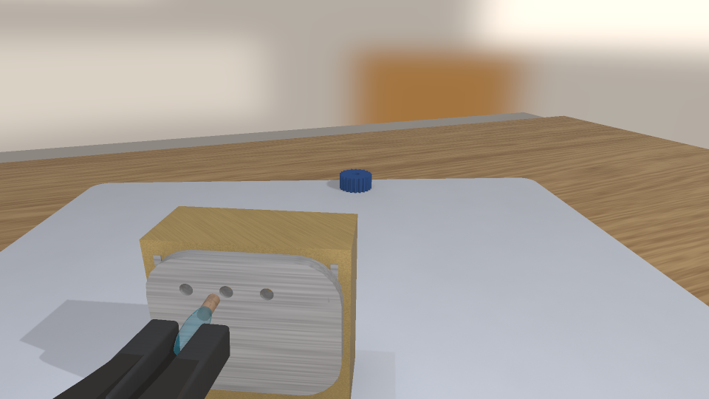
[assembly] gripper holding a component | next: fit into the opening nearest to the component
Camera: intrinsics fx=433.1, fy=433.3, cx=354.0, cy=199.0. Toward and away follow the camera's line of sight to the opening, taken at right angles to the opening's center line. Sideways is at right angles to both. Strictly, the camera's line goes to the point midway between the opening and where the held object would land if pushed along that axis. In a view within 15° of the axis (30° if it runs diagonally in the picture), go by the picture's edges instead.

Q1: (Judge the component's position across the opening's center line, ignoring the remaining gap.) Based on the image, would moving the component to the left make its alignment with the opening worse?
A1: Yes

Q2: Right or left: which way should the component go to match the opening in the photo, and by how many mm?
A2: Right, 2.5 mm

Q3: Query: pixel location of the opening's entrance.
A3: [226, 292]

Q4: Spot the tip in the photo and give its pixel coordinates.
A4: [213, 299]

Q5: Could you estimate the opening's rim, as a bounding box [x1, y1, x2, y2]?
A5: [219, 286, 233, 297]

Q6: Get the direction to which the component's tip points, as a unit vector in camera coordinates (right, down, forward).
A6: [0.08, -0.37, 0.93]

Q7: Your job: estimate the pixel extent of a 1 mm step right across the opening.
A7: 2.6

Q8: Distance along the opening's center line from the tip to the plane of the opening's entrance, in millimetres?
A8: 6.5 mm

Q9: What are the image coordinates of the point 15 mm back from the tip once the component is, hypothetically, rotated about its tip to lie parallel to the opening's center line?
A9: [197, 324]

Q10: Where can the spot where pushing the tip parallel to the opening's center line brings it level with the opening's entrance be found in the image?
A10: [220, 289]
